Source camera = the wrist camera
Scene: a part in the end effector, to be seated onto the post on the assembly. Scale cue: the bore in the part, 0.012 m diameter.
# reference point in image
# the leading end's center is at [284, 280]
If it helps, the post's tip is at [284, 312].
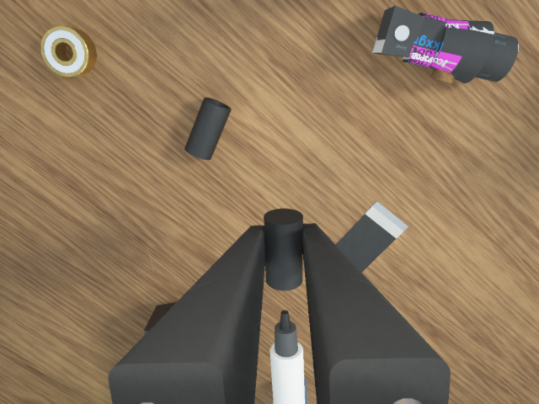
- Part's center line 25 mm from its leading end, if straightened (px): [281, 225]
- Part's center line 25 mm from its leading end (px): [283, 226]
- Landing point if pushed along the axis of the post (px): [286, 319]
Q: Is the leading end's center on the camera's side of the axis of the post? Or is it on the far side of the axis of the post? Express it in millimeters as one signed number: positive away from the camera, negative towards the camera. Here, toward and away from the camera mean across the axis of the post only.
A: -5.5
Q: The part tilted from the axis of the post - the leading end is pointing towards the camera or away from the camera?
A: Away
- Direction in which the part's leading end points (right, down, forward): [0.02, 0.92, 0.38]
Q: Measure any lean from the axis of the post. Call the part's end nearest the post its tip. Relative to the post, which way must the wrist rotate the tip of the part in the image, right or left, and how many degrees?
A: Right, 2 degrees
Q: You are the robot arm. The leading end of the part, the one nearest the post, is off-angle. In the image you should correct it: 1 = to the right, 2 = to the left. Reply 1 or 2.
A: 1
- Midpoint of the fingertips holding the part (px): [283, 237]
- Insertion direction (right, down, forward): [0.05, 0.94, 0.34]
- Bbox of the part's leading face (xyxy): [265, 270, 302, 291]
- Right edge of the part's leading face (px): [302, 280]
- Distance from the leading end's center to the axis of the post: 5.6 mm
